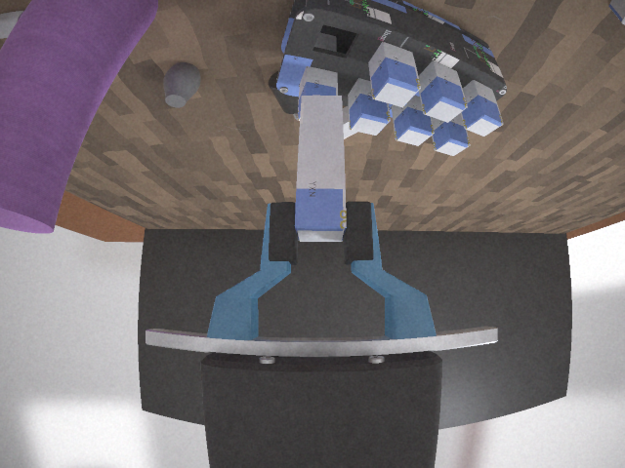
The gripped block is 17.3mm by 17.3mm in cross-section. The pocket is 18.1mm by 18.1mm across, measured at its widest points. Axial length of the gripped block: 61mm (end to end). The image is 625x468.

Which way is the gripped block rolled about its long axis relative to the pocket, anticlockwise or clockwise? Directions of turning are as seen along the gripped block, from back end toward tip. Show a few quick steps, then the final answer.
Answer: Across its tip, its midline runs from [303, 107] to [339, 107]
Matched to the pocket, that would run from [304, 104] to [338, 111]
So it's rolled about 17° anticlockwise
Answer: Anticlockwise
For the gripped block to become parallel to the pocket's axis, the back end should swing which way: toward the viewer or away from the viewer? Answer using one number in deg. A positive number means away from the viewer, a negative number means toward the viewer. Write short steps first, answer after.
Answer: If it were straight, the gripped block would be seen about 52° from end-on
It's seen about 47° from end-on
Its back end leans 52 - 47 = 5° toward the viewer, so its tip points away from the viewer
Answer: 5
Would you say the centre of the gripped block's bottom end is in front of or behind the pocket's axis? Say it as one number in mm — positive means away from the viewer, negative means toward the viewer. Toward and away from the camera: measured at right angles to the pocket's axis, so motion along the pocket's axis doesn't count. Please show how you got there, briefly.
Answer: Tip at [321, 107], pocket at [335, 42]
Gap along the axis ≈ 34.9 mm
Pushed straight in, it lands at [322, 57]
Its miss has a component of 15.1 px away from the viewer
Scale that way ≈ 1.4 px/mm
Offset = 15.1 / 1.4 = 10.8 mm
Answer: 10.8
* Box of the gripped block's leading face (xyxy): [303, 95, 340, 118]
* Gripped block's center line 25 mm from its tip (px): [321, 151]
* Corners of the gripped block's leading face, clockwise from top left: [303, 95], [340, 95], [338, 118], [304, 118]
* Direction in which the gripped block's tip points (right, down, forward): [0.01, -0.96, 0.29]
